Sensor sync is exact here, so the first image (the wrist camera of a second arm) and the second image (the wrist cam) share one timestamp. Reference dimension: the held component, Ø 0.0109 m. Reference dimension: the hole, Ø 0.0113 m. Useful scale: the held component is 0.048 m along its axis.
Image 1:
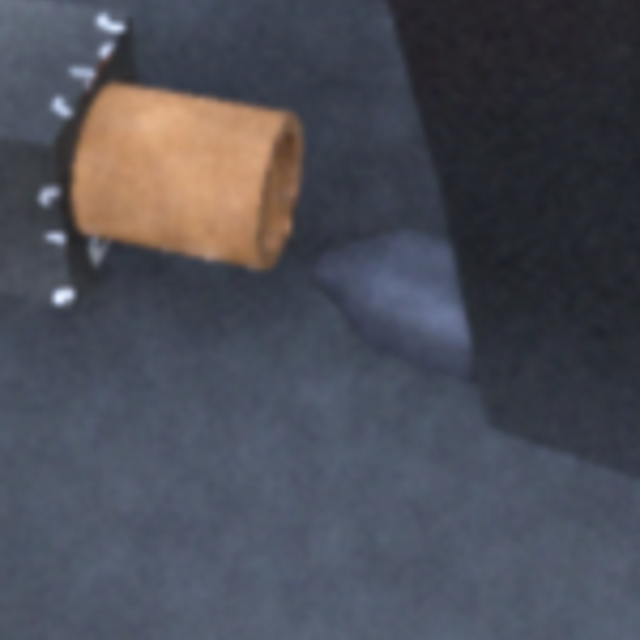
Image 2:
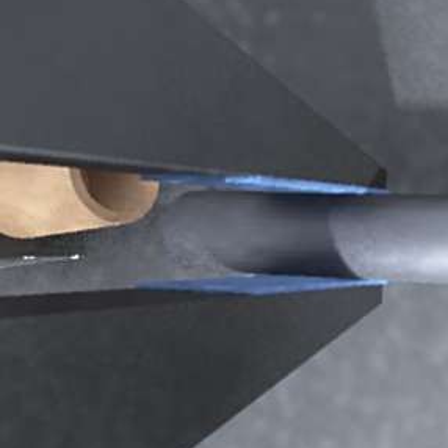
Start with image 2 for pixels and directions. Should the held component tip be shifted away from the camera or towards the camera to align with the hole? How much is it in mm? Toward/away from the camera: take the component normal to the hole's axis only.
Away, 1.9 mm
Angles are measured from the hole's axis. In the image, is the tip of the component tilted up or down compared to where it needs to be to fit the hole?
up
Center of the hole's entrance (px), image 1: [280, 191]
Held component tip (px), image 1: [321, 267]
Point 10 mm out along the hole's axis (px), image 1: [385, 211]
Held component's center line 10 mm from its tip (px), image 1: [427, 301]
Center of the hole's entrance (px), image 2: [116, 172]
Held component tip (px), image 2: [155, 229]
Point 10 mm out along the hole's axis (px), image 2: [174, 162]
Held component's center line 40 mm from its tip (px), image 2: [417, 238]
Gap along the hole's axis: 6.4 mm
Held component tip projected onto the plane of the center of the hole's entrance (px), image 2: [118, 235]
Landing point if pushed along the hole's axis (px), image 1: [251, 253]
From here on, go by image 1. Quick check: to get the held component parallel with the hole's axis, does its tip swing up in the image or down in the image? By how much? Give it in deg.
Down, 6.2 deg
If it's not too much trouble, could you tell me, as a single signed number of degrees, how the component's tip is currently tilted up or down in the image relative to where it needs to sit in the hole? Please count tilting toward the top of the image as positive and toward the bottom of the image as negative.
+6.2°
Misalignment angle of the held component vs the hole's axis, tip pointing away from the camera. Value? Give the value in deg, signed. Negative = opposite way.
5.2
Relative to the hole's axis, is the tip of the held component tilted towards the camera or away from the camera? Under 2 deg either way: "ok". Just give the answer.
Away
